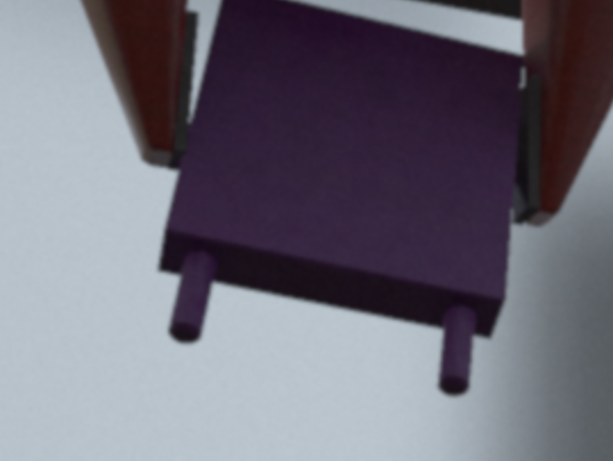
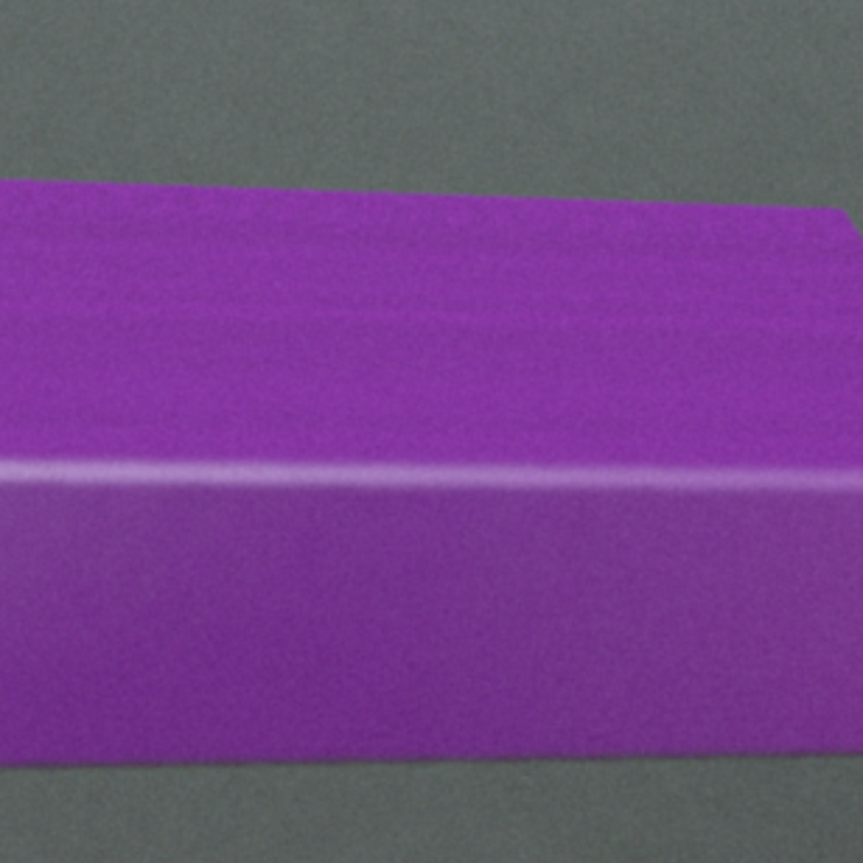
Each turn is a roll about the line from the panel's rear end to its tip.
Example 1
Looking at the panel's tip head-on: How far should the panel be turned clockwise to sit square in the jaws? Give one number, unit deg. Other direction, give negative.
4.1
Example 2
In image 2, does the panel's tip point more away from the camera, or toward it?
away
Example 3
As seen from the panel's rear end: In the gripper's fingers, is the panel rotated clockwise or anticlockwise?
clockwise
